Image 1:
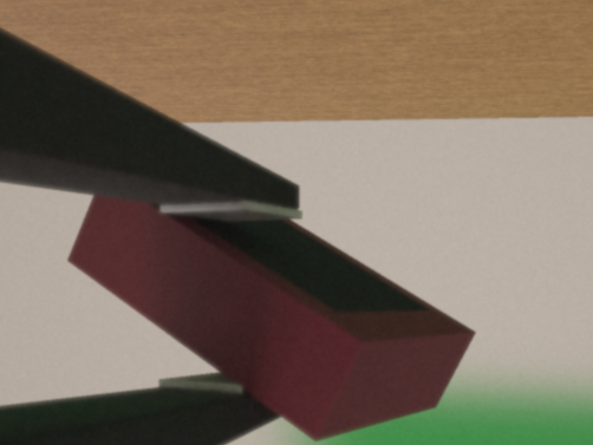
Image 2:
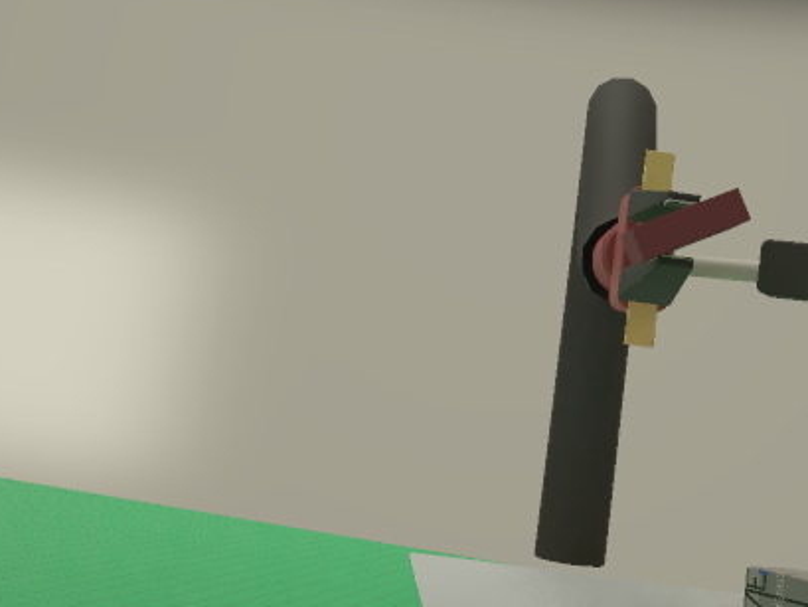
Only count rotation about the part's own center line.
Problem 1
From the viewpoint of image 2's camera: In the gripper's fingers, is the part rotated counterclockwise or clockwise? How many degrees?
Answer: 28.5 degrees counterclockwise
